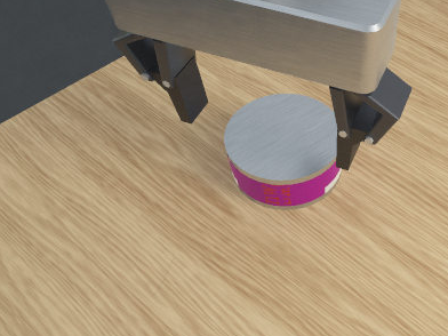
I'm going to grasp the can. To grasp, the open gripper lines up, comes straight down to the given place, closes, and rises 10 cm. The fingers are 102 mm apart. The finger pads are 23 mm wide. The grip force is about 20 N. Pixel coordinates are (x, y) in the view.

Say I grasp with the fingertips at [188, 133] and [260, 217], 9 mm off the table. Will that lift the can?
No
